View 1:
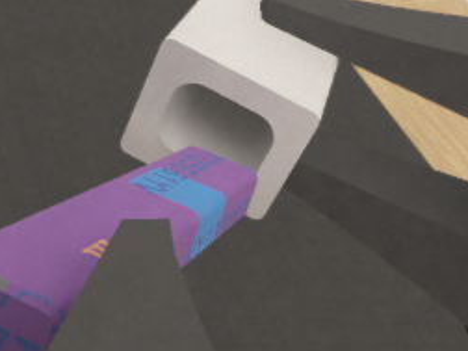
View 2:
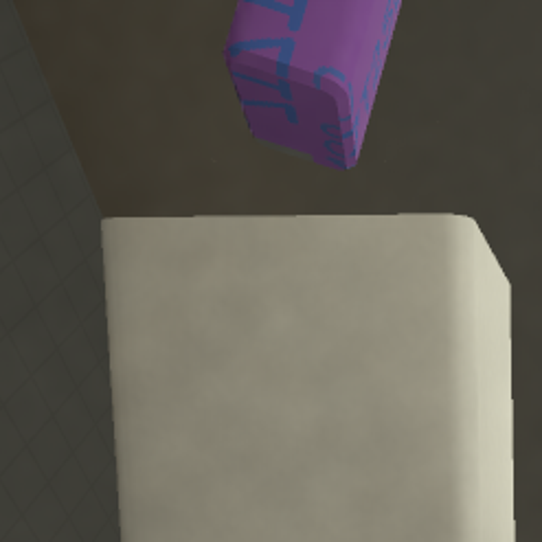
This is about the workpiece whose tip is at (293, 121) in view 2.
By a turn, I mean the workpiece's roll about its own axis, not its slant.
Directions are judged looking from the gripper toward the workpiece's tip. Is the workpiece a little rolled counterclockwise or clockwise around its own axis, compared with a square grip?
Clockwise
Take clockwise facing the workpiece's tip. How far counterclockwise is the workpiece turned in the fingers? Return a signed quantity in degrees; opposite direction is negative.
20
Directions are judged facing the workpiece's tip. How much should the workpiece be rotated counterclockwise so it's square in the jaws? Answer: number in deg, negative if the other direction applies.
-20
